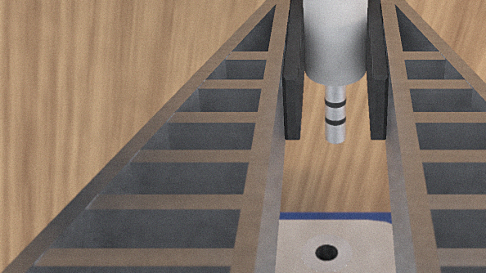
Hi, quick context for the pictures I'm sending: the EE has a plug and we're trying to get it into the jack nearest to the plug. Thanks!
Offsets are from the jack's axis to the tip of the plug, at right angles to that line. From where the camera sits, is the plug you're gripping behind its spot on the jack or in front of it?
Behind
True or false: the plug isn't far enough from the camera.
False
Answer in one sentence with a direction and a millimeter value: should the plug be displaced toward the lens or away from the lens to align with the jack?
It should be displaced 3.2 mm toward the lens.
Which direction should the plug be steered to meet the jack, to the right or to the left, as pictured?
It should be steered to the left.
